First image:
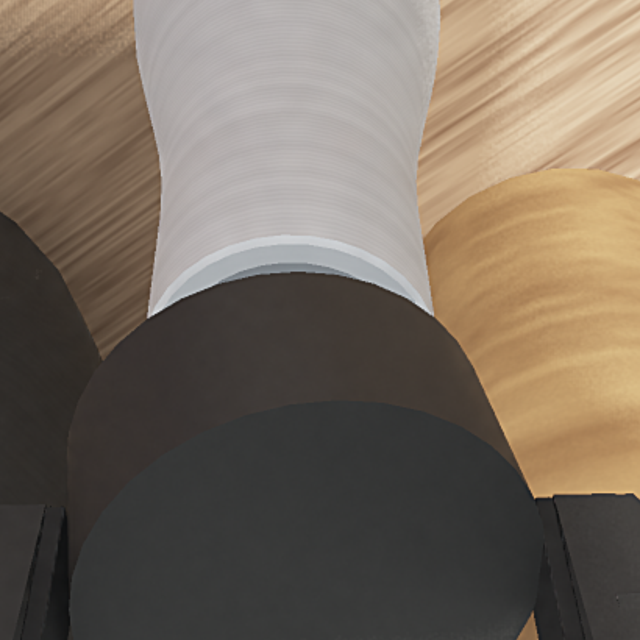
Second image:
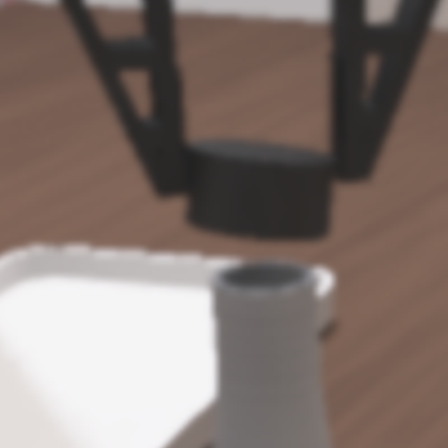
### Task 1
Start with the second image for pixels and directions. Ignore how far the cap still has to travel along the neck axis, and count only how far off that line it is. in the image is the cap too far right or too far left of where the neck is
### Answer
too far left
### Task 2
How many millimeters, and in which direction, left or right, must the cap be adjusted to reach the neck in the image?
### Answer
0.6 mm, right
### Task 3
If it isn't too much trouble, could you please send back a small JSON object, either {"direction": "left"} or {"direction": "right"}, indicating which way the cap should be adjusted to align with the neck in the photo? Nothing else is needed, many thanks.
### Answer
{"direction": "right"}
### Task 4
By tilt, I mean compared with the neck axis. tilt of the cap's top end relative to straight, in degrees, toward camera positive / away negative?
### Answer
-6°
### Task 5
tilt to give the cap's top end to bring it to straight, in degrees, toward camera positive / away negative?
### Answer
+6°
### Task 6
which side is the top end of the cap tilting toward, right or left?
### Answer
right
